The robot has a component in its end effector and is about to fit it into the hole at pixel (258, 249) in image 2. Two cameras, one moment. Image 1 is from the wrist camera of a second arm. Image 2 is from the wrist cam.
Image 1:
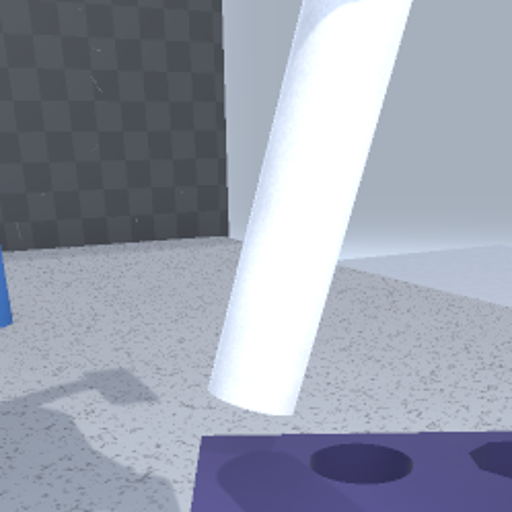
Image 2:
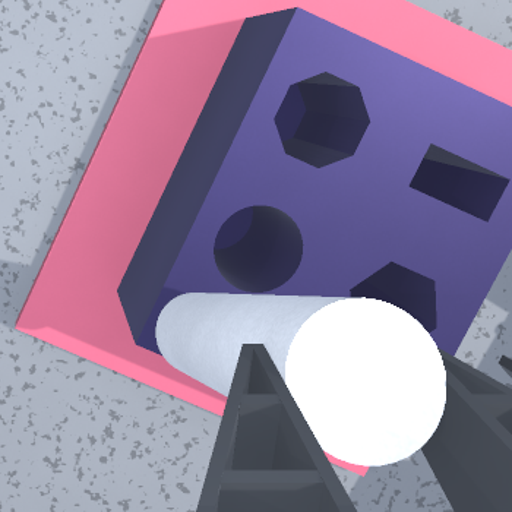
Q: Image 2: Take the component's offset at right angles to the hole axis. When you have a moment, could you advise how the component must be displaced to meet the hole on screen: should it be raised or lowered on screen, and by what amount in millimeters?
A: Raised, 20.6 mm
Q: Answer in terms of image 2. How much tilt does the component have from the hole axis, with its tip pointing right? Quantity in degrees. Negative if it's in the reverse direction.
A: -0.6
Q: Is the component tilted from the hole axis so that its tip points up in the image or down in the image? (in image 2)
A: Down
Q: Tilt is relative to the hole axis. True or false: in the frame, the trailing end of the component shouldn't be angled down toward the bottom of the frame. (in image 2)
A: False
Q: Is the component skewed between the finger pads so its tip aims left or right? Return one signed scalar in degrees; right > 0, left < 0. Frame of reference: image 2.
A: -1.0
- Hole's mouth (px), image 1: (360, 462)
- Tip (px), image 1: (250, 400)
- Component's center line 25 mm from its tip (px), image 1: (277, 301)
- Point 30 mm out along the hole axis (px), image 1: (367, 342)
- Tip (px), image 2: (195, 333)
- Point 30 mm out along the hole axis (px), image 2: (293, 278)
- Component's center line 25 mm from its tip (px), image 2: (217, 339)
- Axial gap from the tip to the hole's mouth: 0.0129 m
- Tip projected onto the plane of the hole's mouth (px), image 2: (186, 317)
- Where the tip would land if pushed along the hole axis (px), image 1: (251, 448)
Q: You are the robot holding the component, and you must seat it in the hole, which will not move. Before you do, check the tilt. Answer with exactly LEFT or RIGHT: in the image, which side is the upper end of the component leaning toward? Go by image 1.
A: RIGHT
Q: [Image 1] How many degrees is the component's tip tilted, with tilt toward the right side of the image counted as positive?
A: -15.4°
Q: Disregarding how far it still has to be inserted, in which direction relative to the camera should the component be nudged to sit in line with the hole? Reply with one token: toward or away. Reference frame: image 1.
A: toward
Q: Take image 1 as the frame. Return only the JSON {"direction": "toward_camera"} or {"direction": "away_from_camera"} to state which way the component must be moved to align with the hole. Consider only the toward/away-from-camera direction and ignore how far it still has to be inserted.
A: {"direction": "toward_camera"}
